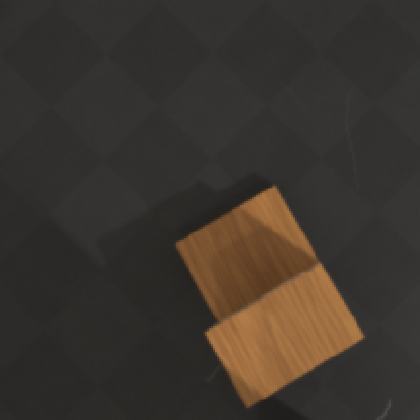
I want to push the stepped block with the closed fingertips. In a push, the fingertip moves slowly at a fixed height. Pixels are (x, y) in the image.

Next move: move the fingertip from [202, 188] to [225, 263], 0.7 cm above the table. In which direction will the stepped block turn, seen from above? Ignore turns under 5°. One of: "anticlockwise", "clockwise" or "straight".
anticlockwise
